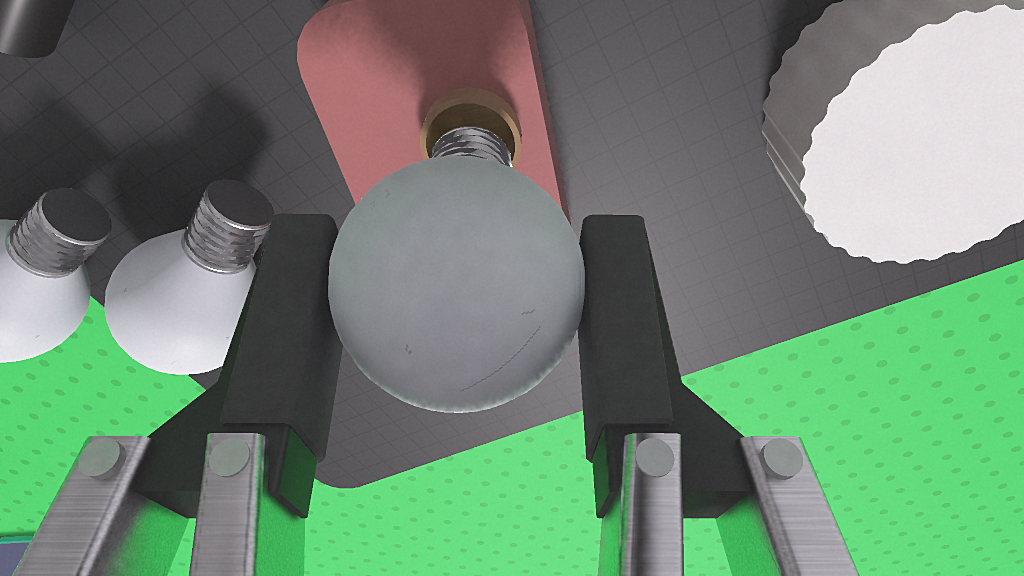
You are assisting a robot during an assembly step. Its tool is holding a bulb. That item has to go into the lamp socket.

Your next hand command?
Shift the bulb 0.0007 m left and 0.0021 m to the near side. Then push it straight in.
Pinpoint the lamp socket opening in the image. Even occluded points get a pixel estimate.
(470, 146)
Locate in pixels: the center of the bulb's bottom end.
(471, 162)
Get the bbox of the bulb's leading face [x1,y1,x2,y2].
[433, 127, 508, 195]
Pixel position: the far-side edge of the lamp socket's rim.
(463, 184)
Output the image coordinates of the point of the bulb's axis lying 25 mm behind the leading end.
(464, 231)
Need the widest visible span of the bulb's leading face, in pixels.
76
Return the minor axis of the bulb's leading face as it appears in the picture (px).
68
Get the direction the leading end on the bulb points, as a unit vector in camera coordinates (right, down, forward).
[0.00, -0.62, 0.78]
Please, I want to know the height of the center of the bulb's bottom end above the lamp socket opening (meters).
0.0027
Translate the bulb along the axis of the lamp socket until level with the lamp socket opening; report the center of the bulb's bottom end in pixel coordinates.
(472, 156)
